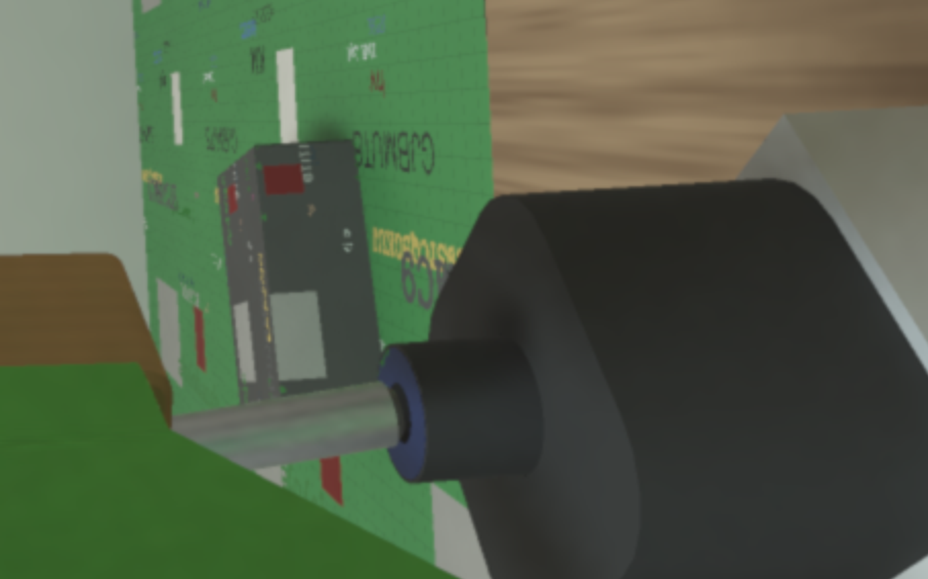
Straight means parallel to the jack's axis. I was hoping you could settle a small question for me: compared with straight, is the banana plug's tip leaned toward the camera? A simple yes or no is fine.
Yes

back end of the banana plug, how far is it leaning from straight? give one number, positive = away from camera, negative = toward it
+3°

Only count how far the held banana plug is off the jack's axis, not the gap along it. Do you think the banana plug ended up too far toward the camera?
Yes

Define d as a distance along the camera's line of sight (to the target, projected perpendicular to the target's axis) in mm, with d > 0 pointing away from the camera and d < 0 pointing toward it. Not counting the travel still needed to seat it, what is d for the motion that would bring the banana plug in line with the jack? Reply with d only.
11.0

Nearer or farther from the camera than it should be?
nearer

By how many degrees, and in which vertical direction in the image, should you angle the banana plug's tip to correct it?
5° down
